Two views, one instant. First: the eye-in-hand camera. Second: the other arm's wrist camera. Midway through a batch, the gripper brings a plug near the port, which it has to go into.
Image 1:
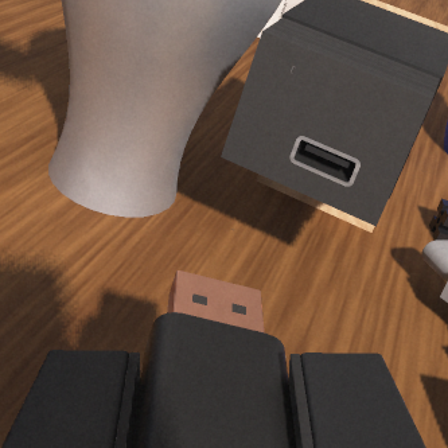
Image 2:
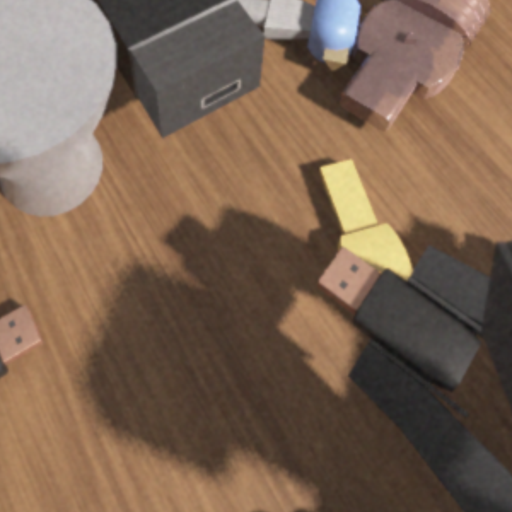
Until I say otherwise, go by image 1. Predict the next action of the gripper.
Swing the plug's tail end 20° to the left and 4° toward the top of the picture, pivoting on its tip. Shift the plug 1.7 mm to the right and 2.7 mm toward the bottom of the picture. Then guide it straight in.
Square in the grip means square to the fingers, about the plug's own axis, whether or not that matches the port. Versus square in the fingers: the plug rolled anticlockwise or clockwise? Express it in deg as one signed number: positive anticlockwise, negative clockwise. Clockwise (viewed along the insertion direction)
-16
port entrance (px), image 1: (324, 161)
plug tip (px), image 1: (214, 292)
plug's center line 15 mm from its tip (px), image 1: (214, 366)
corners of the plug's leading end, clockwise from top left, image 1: (176, 268), (261, 289), (251, 315), (168, 295)
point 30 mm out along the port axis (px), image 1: (285, 221)
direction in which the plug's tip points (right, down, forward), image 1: [0.01, -0.37, 0.93]
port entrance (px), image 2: (221, 93)
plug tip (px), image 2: (329, 265)
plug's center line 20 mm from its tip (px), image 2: (395, 314)
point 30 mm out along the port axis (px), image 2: (274, 172)
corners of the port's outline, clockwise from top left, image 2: (203, 99), (238, 81), (238, 88), (204, 106)
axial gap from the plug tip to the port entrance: 60.1 mm
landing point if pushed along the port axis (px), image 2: (214, 94)
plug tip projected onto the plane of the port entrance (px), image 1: (317, 147)
